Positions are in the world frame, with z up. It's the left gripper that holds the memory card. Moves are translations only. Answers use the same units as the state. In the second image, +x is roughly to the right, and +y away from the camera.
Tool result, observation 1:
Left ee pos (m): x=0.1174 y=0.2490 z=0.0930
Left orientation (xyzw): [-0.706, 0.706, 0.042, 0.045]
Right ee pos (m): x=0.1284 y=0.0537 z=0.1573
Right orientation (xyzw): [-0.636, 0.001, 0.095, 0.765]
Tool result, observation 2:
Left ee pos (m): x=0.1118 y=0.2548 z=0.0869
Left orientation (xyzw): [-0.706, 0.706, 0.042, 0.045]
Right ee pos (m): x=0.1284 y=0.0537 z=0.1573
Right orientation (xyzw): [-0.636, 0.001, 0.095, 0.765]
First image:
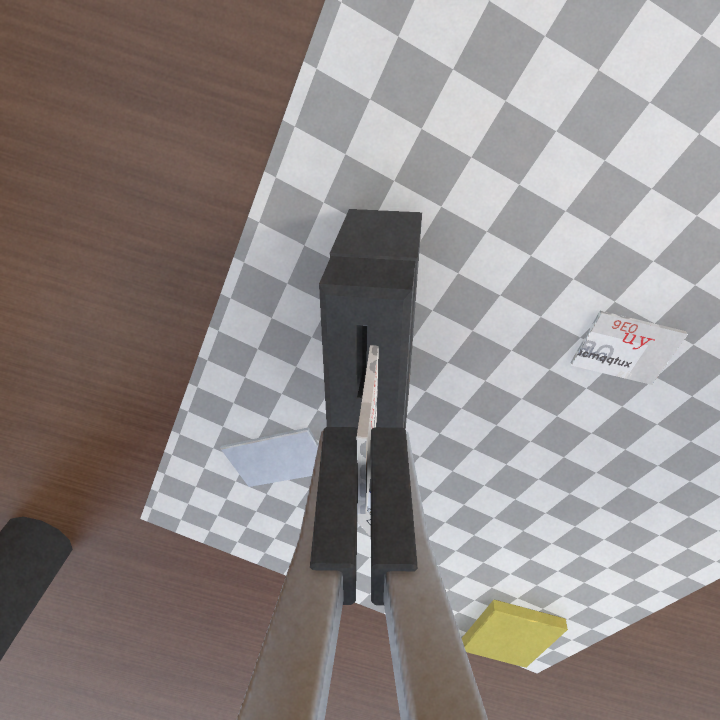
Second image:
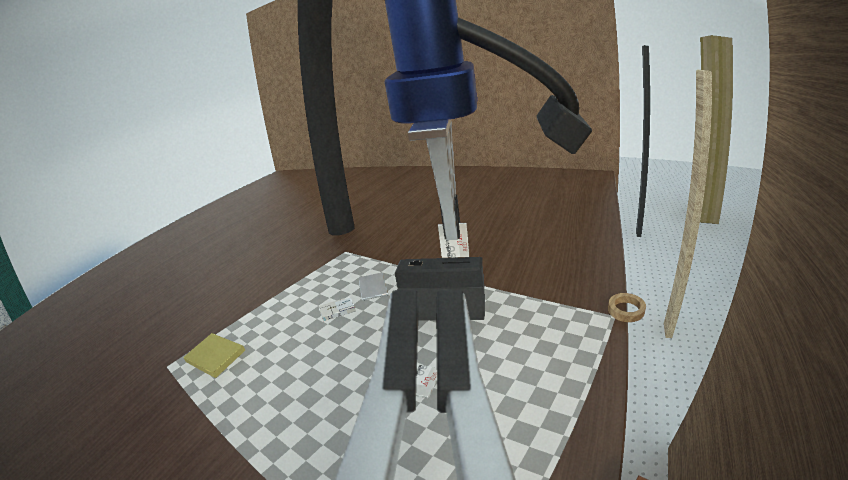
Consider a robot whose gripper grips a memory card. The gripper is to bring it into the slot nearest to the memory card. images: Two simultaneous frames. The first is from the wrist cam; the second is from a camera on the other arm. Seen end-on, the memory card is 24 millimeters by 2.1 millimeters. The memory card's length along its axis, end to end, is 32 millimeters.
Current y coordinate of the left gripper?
0.2548 m
